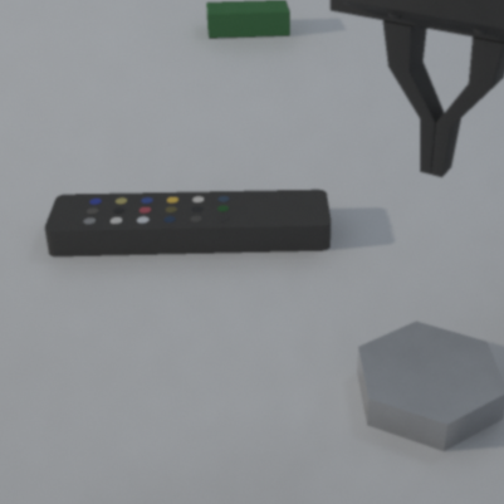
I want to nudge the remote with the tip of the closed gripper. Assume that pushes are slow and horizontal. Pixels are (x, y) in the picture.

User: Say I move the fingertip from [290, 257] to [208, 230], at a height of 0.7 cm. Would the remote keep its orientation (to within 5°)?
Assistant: No.
